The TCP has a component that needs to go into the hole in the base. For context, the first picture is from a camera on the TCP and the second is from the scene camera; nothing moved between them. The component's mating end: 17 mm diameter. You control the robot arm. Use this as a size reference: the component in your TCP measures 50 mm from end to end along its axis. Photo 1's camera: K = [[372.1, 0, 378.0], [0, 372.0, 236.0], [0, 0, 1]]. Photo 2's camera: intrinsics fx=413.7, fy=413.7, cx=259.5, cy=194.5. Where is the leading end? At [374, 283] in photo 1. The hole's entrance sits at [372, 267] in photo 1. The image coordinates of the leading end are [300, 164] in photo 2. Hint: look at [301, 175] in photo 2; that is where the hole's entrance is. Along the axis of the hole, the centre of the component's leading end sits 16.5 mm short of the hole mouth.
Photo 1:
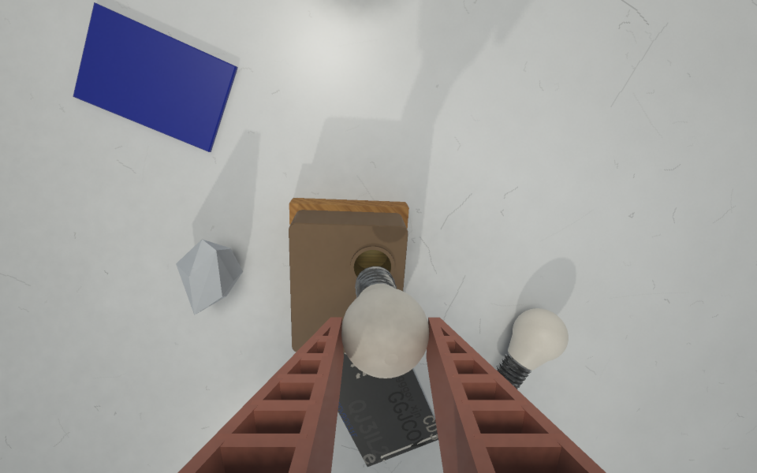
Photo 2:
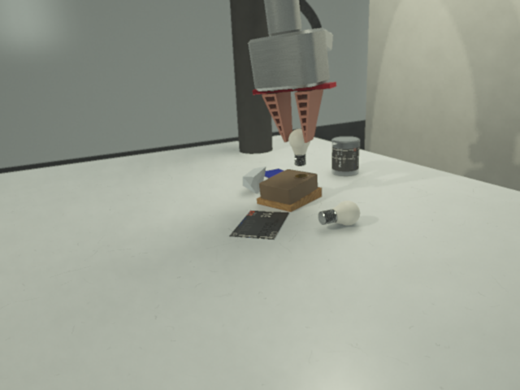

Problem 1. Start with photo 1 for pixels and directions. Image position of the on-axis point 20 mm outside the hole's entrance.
[375, 287]
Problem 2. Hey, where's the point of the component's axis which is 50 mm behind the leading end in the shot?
[391, 358]
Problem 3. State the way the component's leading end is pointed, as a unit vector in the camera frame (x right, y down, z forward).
[-0.11, -0.34, 0.93]
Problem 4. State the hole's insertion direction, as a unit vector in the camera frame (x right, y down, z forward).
[-0.07, -0.34, 0.94]
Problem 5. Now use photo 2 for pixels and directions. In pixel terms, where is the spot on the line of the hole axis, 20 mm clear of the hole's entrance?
[300, 162]
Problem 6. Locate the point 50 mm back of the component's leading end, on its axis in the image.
[299, 129]
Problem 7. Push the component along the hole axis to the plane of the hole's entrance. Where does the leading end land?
[301, 175]
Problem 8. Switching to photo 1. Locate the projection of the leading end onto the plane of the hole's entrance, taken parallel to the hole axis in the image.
[372, 267]
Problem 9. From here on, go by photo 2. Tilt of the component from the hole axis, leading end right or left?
Left
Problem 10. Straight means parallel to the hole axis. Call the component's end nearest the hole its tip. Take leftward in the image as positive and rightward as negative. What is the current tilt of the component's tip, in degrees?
2°
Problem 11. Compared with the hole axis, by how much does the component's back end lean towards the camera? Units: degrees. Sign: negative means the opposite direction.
2
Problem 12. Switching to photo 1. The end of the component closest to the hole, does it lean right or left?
It leans left.
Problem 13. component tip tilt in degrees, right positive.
-3
